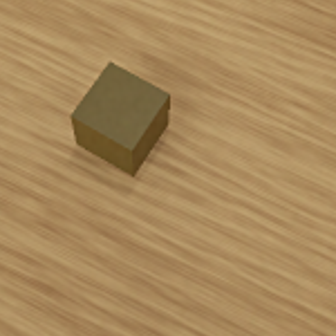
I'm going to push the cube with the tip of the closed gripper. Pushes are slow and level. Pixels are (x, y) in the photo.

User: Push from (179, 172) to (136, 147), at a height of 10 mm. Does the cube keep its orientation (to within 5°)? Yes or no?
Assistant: No
